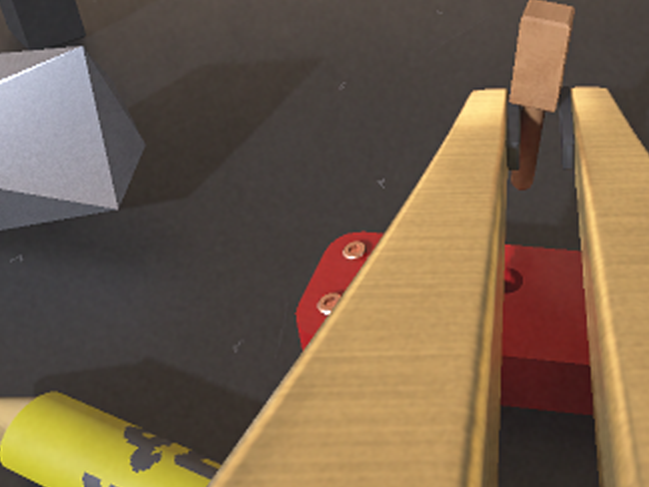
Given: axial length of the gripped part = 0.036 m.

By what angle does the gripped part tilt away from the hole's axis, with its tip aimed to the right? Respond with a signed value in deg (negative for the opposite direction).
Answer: -7.2
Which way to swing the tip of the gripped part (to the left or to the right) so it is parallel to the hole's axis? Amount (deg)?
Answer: right, 7.2°
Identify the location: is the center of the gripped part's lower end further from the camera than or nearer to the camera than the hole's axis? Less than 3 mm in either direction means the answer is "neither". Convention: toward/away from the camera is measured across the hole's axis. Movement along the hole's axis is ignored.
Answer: further
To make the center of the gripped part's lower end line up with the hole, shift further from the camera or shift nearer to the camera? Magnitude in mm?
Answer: nearer, 13.2 mm
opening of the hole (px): [506, 280]
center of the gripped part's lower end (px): [520, 187]
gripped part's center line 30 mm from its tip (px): [544, 42]
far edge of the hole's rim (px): [507, 267]
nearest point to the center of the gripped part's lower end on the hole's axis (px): [506, 241]
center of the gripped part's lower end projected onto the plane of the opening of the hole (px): [520, 224]
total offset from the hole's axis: 13.5 mm
